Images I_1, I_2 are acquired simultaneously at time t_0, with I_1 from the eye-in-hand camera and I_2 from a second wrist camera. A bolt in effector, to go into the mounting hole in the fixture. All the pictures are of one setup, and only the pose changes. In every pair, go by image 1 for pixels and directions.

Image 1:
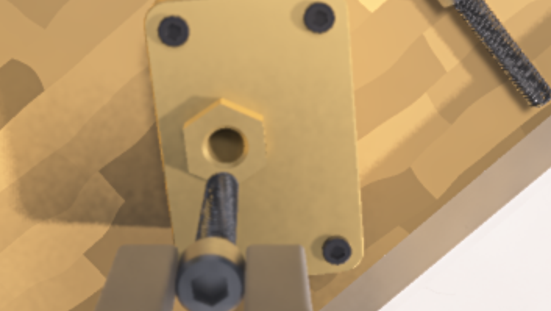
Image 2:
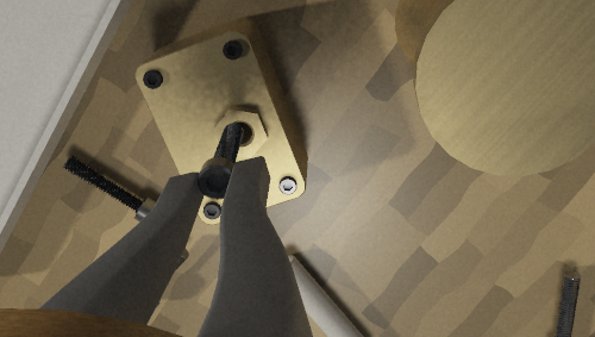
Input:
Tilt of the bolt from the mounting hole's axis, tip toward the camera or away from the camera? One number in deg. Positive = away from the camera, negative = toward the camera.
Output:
1
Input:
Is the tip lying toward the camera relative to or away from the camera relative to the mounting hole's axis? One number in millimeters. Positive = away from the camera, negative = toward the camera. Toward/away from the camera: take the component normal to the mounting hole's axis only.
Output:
3.9
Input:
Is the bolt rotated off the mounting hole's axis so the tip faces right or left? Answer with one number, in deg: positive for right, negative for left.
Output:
0
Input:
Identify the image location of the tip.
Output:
(222, 186)

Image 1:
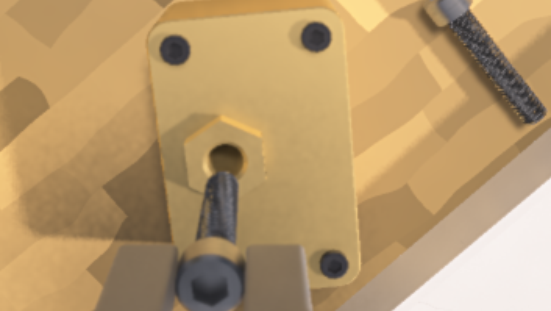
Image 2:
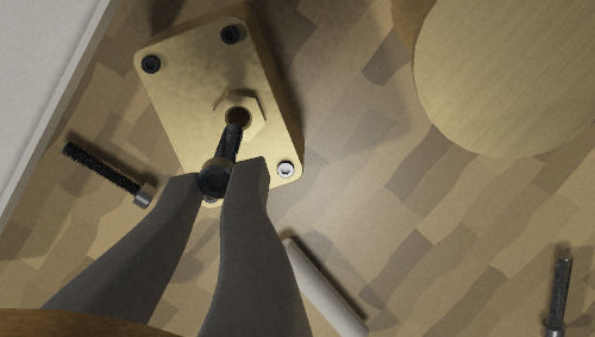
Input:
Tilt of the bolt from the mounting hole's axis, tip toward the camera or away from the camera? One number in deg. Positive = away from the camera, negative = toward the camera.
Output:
0
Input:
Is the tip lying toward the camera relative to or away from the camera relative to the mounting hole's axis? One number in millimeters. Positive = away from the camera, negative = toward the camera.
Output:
0.0
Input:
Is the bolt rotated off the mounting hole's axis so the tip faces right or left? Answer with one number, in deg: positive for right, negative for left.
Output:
0
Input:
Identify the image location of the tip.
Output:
(222, 186)
